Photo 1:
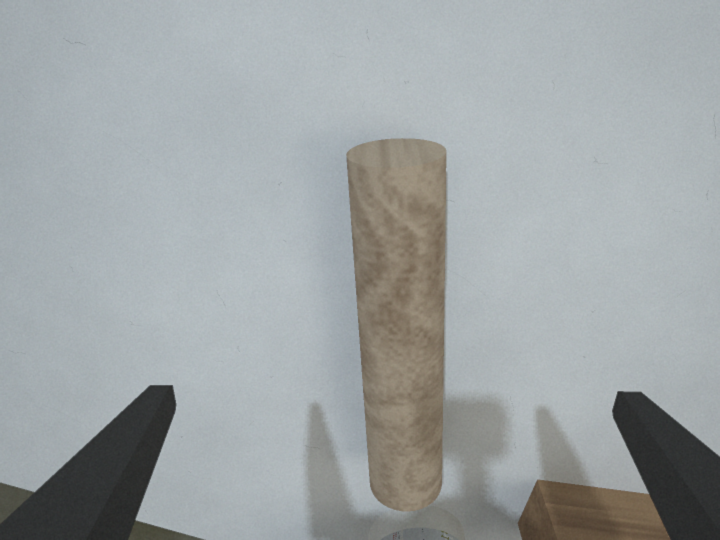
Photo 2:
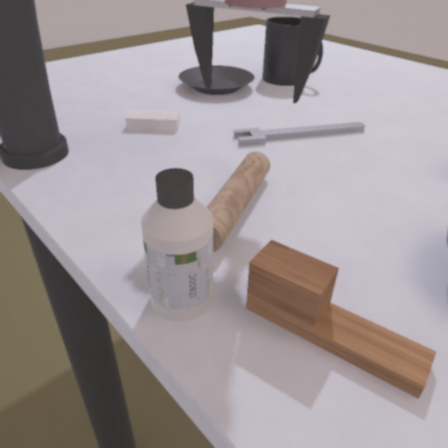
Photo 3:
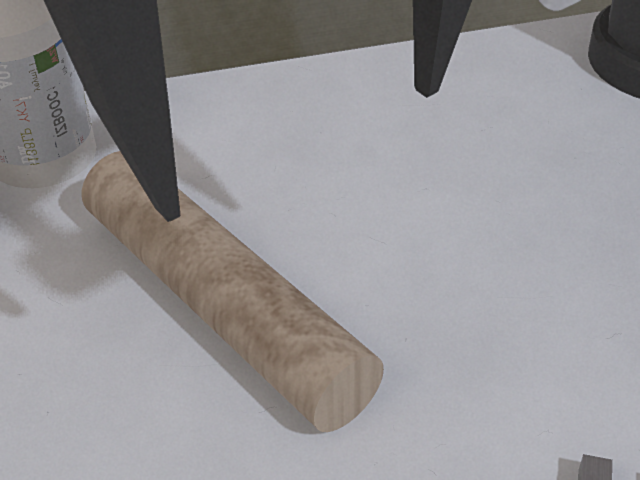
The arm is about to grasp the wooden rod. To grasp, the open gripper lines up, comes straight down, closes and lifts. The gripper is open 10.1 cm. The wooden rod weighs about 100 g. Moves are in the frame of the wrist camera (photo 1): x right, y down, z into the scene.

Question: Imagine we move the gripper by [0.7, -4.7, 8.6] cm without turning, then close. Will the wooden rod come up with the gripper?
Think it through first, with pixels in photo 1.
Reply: Open fingertips: [266, 221] and [532, 224]
Their height above the table: 2.0 cm
Way in: clear.
The fingers overlap it by 1.6 cm from their tips.
Width at the pads: 3.5 cm
Once gripped, the pads press on it about 5° from head-on.
Weight: about 100 g
Center of mass: [401, 343], 5.7 cm horizontally from the middle of where it's gripped
The pads can hold that.
Answer: Yes.
